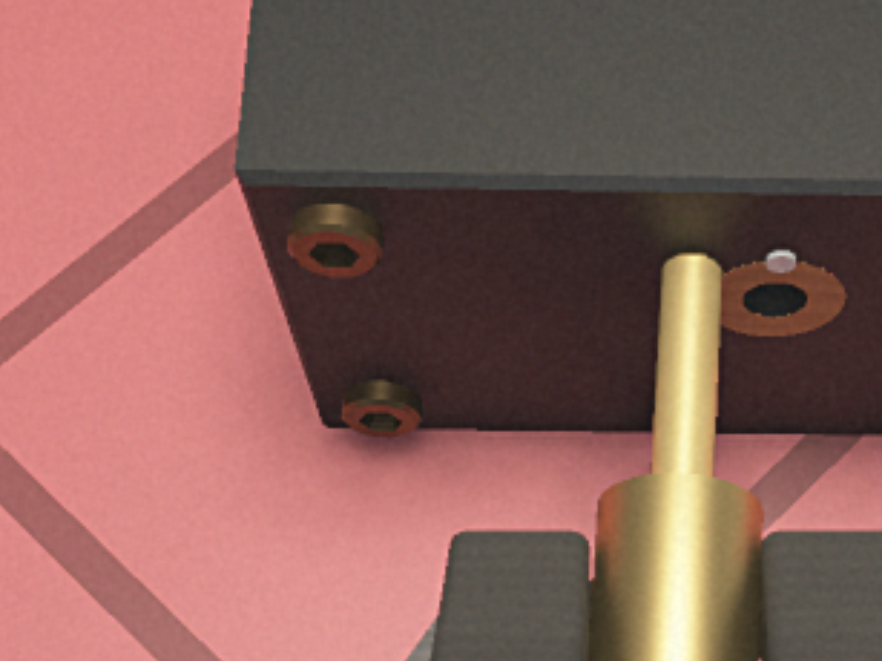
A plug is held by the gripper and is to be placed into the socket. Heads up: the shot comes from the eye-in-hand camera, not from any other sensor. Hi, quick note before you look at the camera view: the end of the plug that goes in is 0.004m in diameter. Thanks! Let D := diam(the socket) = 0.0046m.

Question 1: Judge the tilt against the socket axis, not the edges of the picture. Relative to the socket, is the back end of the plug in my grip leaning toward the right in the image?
No

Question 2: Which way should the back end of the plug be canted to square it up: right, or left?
It should be canted right.

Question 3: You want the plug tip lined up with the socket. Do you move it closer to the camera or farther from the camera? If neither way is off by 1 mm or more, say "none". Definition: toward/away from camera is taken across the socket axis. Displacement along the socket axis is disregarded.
Farther

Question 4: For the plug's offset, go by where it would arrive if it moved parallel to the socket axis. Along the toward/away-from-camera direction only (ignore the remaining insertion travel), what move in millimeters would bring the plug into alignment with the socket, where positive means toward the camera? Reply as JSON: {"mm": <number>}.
{"mm": -5.0}

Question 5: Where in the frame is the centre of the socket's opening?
[774, 299]

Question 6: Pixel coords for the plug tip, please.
[692, 264]

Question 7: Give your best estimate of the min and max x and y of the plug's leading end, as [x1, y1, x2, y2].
[671, 252, 713, 275]

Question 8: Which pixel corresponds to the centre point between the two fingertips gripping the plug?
[675, 577]

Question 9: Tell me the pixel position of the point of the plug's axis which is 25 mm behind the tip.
[675, 612]

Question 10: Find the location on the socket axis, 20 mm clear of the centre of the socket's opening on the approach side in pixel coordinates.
[780, 565]

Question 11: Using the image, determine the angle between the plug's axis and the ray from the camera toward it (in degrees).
58°

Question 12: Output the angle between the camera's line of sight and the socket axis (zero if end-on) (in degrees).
59°

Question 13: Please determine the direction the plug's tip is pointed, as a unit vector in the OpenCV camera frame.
[0.05, -0.94, 0.34]

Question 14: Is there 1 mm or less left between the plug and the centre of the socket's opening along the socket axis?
Yes

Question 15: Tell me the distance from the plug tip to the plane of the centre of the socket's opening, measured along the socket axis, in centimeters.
0.02 cm

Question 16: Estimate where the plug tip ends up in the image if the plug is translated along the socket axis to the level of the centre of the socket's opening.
[692, 261]
